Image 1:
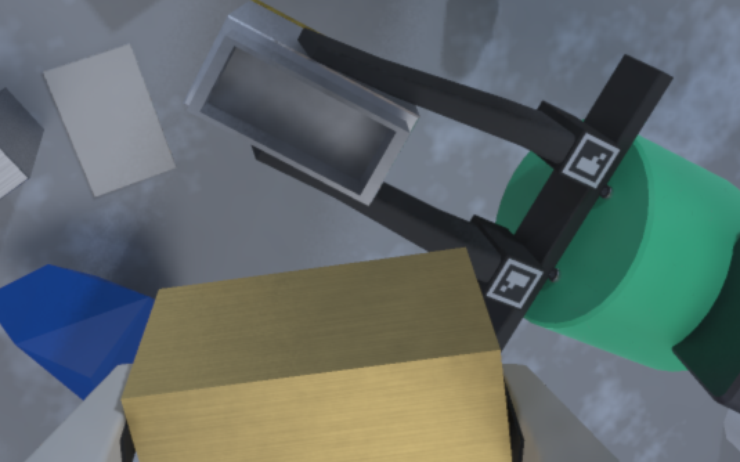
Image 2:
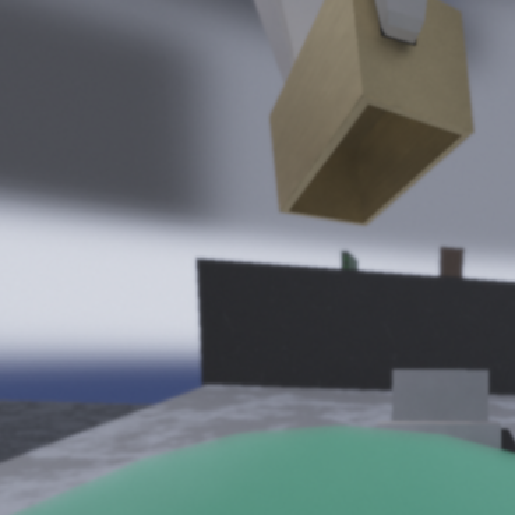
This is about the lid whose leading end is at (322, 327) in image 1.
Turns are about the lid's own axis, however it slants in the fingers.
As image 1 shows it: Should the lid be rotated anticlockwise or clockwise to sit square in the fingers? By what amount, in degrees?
9.0° clockwise
